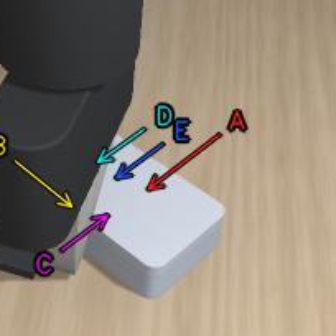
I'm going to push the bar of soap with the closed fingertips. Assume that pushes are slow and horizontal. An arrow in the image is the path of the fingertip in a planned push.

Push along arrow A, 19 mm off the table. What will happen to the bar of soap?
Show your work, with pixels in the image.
The push goes from [219, 134] to [148, 188].
In the image, it goes mostly left.
The center of mass is at [126, 209]. Projected to the push's height, it's at [127, 203].
The push's line passes through the center of mass.
Pushing left, through the center of mass, slides it with almost no turn.
Answer: It slides along with almost no turn.
